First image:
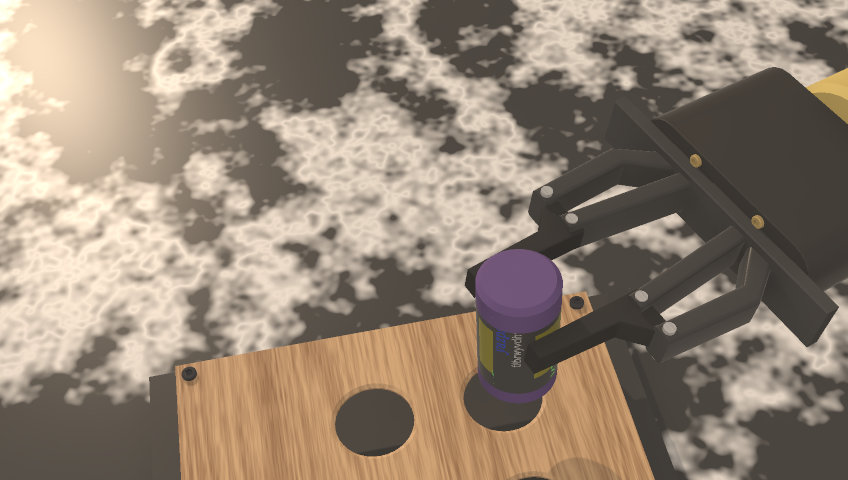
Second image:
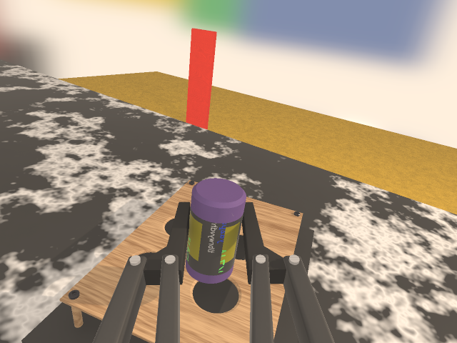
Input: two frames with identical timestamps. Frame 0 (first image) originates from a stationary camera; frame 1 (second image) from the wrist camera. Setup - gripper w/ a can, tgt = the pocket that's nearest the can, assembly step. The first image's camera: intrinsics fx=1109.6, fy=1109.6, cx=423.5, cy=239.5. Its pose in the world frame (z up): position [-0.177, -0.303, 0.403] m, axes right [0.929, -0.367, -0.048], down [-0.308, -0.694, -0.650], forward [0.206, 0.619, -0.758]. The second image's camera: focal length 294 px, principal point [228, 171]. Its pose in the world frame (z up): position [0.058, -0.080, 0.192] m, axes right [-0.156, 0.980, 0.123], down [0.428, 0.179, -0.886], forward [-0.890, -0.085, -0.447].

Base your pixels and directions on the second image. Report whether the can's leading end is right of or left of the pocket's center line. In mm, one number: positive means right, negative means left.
-6.5
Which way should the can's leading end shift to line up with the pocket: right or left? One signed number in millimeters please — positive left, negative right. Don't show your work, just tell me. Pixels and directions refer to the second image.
-6.5
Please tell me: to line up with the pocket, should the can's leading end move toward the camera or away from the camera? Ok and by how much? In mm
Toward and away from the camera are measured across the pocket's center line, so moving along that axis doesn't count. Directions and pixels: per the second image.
Away, 2.2 mm
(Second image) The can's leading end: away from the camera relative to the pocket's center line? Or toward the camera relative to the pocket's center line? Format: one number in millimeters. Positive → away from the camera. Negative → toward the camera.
-2.2
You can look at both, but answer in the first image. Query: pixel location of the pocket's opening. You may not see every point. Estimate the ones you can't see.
[502, 395]
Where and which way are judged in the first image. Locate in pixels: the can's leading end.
[517, 372]
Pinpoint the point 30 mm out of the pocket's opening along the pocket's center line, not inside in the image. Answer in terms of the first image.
[503, 351]
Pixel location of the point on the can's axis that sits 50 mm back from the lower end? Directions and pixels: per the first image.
[518, 288]
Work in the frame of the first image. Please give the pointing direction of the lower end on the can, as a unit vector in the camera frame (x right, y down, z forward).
[0.05, 0.66, 0.75]
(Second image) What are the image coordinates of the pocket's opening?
[216, 291]
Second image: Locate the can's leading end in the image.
[209, 267]
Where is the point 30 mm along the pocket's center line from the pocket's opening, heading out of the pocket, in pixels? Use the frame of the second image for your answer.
[221, 257]
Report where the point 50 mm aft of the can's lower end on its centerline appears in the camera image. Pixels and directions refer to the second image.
[218, 198]
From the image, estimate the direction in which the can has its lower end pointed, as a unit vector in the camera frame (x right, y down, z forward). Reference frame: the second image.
[-0.13, 0.89, 0.45]
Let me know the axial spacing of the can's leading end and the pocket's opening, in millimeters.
22.9 mm
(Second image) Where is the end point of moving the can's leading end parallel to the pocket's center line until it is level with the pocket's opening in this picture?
[205, 293]
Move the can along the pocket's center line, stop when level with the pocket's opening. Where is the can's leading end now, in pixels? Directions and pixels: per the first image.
[516, 406]
